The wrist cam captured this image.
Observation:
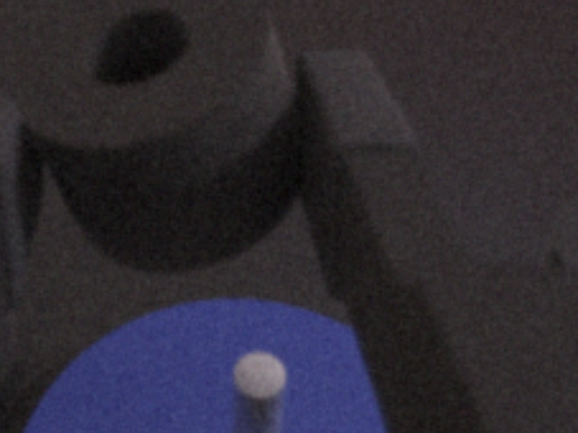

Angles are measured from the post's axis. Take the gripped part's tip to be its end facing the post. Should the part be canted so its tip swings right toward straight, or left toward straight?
Left
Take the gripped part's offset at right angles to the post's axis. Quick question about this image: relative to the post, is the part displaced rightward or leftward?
It's displaced leftward.
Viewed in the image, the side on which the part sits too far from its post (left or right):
Left
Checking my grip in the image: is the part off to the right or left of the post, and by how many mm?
Left, 9.2 mm
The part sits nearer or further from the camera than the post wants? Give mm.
Further, 9.7 mm.
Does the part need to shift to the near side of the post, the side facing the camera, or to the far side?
near
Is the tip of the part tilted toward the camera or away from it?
away
